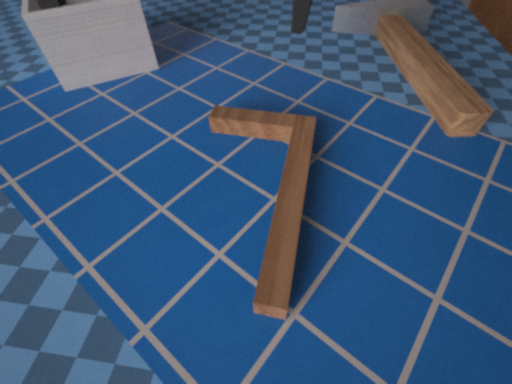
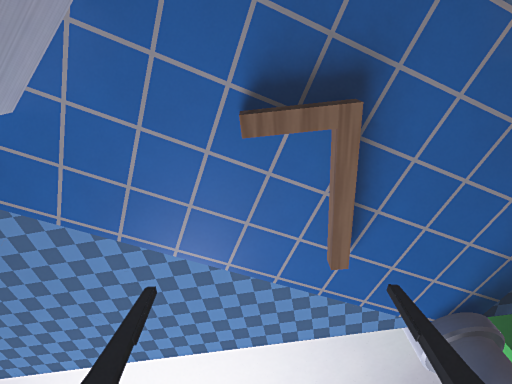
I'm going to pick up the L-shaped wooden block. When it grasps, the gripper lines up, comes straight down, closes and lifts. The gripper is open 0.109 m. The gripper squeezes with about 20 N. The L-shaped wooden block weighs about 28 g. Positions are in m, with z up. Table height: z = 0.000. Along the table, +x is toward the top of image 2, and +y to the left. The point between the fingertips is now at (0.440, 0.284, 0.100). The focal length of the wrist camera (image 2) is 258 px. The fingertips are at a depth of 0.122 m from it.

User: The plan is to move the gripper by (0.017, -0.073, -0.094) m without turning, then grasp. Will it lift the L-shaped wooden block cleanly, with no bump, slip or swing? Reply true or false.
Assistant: true

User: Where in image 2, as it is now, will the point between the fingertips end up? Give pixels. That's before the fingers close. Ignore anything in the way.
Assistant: (359, 173)

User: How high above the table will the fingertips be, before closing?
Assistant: 0.007 m

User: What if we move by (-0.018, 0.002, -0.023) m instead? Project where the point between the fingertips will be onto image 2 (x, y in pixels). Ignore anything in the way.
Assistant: (264, 278)

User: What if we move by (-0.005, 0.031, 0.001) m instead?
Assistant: (207, 297)

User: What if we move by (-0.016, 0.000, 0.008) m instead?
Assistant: (273, 325)

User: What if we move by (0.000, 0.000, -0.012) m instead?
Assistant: (271, 268)

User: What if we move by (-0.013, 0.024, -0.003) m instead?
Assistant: (224, 301)

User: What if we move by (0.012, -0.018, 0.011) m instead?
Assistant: (318, 289)

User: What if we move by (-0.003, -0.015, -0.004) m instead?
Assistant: (302, 284)
